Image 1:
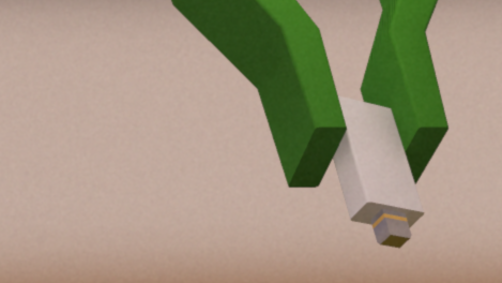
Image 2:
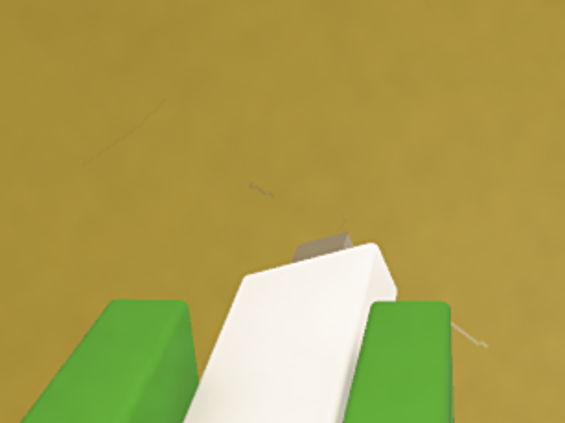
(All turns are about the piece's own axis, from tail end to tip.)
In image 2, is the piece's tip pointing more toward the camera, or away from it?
away
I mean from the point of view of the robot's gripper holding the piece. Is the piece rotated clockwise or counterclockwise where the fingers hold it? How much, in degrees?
counterclockwise, 17.4 degrees
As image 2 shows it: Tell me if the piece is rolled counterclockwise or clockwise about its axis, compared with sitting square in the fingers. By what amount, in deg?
counterclockwise, 17.4 degrees
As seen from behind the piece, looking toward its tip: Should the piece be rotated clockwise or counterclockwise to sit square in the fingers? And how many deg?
clockwise, 17.4 degrees
